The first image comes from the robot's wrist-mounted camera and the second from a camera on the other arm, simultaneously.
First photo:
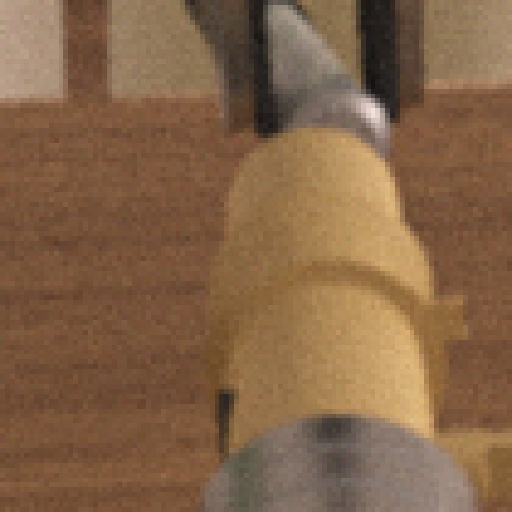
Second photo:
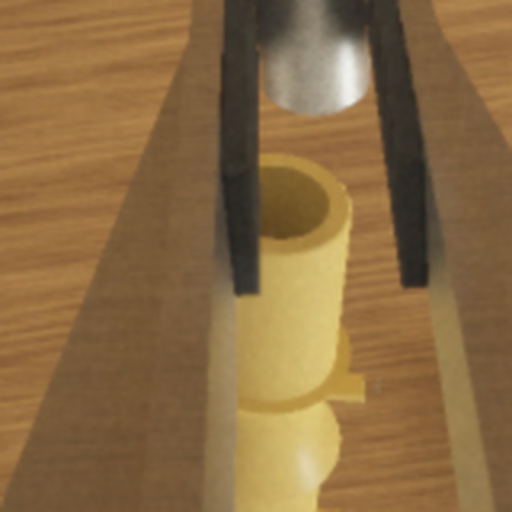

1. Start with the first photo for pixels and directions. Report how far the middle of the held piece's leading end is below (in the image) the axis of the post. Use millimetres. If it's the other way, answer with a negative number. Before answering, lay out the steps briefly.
Leading end at (312, 209), post at (339, 147)
Gap along the axis ≈ 16.4 mm
Pushed straight on, it lands at (291, 173)
Its miss has a component of 24.7 px toward the bottom of the picture
Scale that way ≈ 8.74 px/mm
Offset = 24.7 / 8.74 = 2.8 mm
Answer: 2.8
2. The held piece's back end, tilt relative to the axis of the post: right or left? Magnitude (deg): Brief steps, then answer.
Leading end at (312, 209)
50 mm back along its center line: (327, 411)
If it were straight, that would be at (397, 352)
The difference has a component of 65.9 px left
At about 11.38 px/mm, that's 65.9 / 11.38 = 5.8 mm
Its back end leans asin(5.8 / 50) = 7° that way, so its leading end points right
Answer: left, 7°
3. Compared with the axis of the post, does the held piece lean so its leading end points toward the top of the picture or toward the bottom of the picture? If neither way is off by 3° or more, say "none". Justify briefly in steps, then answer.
Leading end at (312, 209)
50 mm back along its center line: (327, 411)
If it were straight, that would be at (397, 352)
The difference has a component of 59.9 px toward the bottom of the picture
At about 11.03 px/mm, that's 59.9 / 11.03 = 5.4 mm
Its back end leans asin(5.4 / 50) = 6° that way, so its leading end points toward the top of the picture
Answer: up
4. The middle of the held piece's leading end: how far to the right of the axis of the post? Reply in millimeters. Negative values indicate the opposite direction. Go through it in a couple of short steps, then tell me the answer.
Leading end at (312, 209), post at (339, 147)
Gap along the axis ≈ 16.4 mm
Pushed straight on, it lands at (291, 173)
Its miss has a component of 48.0 px left
Scale that way ≈ 8.69 px/mm
Offset = 48.0 / 8.69 = 5.5 mm
Answer: -5.5
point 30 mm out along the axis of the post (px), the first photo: (386, 213)
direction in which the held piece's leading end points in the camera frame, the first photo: [0.05, -0.48, 0.88]
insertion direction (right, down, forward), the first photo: [-0.07, -0.38, 0.92]
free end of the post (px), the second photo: (316, 94)
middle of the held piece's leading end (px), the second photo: (276, 201)
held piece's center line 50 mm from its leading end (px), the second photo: (255, 471)
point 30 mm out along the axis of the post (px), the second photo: (331, 299)
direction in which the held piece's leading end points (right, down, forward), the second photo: [0.02, -0.86, -0.52]
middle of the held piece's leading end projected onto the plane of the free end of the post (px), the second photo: (265, 86)
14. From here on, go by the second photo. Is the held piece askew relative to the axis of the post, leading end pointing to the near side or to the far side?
near side
